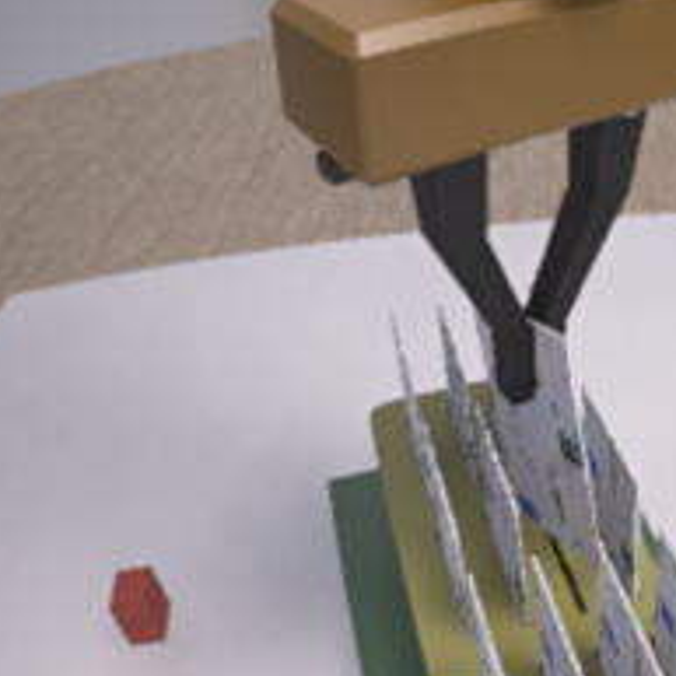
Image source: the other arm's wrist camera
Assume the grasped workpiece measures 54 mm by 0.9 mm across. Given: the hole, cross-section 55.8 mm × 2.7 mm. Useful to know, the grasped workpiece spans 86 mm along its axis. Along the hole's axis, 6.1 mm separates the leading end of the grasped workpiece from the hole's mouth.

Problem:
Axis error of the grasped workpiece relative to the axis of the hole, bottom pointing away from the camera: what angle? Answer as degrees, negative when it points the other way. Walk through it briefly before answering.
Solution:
If it were straight, the grasped workpiece would be seen about 44° from end-on
It's seen about 52° from end-on
Its upper end leans 52 - 44 = 8° away from the camera, so its bottom points towards the camera
Final answer: -8

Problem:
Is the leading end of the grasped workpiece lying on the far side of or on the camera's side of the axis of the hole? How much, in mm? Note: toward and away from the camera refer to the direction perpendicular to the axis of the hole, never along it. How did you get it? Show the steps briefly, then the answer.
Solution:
Bottom at (556, 537), hole at (559, 554)
Gap along the axis ≈ 6.1 mm
Pushed straight in, it lands at (557, 549)
Its miss has a component of 4.8 px away from the camera
Scale that way ≈ 2.08 px/mm
Offset = 4.8 / 2.08 = 2.3 mm
Final answer: 2.3 mm to the far side

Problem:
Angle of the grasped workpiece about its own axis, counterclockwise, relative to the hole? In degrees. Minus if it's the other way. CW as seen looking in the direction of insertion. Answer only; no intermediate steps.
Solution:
19

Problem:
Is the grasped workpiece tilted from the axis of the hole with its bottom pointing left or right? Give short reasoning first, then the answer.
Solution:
Bottom at (556, 537)
50 mm back along its center line: (533, 415)
If it were straight, that would be at (549, 426)
The difference has a component of 15.9 px left
At about 3.18 px/mm, that's 15.9 / 3.18 = 5.0 mm
Its upper end leans asin(5.0 / 50) = 6° that way, so its bottom points right
Final answer: Right

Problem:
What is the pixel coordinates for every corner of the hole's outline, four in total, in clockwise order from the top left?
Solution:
(534, 502), (541, 501), (587, 611), (579, 613)

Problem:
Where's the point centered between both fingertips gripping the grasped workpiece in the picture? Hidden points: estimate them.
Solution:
(529, 387)

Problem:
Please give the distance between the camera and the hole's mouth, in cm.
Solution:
32.0 cm

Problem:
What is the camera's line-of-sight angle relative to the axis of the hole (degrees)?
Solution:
43
